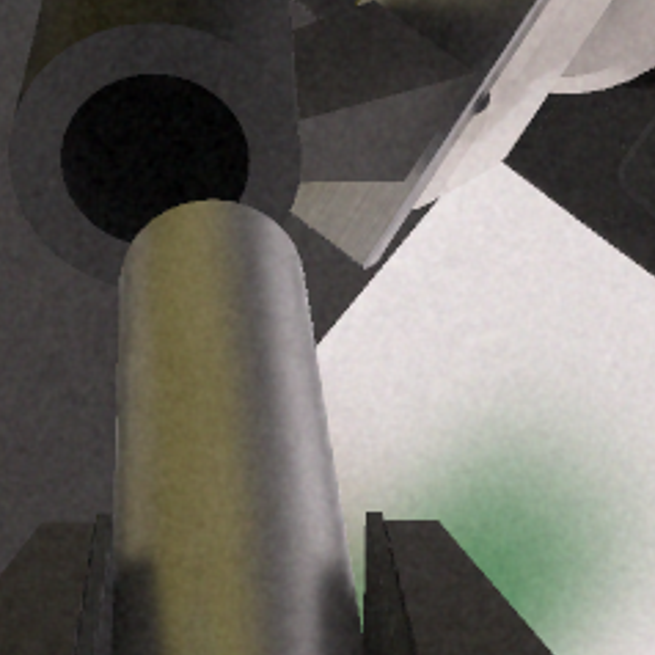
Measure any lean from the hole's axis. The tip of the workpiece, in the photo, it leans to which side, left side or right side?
left
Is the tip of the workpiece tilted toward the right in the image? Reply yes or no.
no
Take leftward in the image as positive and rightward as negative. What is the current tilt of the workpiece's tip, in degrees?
2°
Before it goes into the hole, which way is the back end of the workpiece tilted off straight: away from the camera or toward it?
The back end is tilted 2° toward the camera.
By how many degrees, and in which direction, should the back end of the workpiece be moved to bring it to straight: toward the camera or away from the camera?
2°, away from the camera
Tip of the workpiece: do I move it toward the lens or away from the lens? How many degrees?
Toward the lens, 2°
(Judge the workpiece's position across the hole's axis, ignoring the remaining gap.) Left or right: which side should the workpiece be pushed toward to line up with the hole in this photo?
left
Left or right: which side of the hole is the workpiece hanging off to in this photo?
right
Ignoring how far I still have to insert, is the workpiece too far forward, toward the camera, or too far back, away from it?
It's too far forward.
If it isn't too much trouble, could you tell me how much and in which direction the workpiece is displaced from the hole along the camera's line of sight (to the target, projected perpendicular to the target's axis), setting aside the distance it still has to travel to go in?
1.1 mm toward the camera
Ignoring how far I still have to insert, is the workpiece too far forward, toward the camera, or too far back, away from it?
It's too far forward.
